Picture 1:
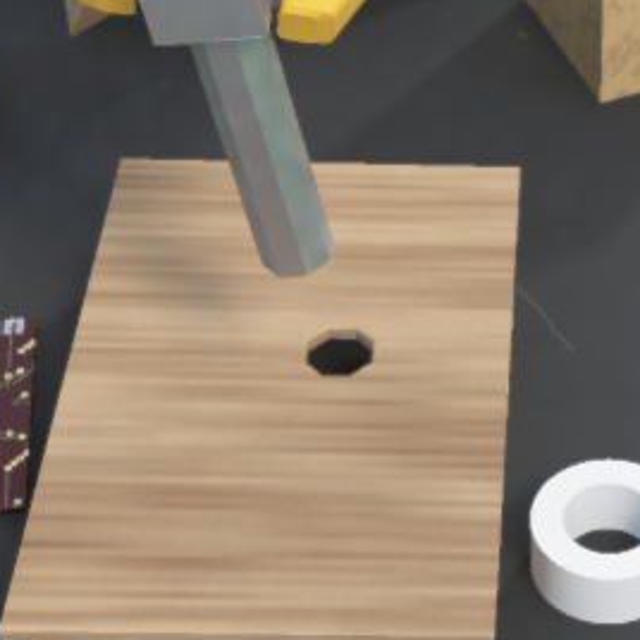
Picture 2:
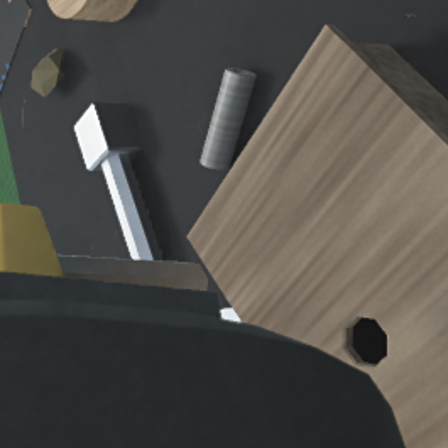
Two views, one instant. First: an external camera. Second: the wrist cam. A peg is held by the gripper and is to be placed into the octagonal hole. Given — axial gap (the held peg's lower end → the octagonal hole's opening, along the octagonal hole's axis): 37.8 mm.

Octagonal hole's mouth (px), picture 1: [338, 350]
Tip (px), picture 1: [298, 255]
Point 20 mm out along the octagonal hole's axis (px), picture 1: [332, 258]
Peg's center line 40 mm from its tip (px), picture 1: [230, 37]
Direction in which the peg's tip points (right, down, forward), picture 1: [0.11, 0.74, 0.66]
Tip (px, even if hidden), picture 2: [191, 286]
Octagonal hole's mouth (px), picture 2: [364, 341]
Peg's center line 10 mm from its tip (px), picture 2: [155, 284]
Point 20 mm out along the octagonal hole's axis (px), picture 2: [297, 353]
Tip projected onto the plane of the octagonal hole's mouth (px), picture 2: [320, 271]
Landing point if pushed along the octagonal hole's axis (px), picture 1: [314, 435]
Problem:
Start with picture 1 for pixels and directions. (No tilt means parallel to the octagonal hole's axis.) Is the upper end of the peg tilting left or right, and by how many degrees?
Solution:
Left, 9.3 degrees
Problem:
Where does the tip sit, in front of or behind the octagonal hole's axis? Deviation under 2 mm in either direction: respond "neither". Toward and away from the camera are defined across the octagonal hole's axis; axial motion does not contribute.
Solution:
In front
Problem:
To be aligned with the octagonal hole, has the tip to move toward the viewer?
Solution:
No
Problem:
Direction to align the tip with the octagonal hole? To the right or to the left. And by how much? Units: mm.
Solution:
Right, 5 mm
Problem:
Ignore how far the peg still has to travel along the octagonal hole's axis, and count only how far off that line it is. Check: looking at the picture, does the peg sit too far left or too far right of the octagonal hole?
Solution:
Too far left
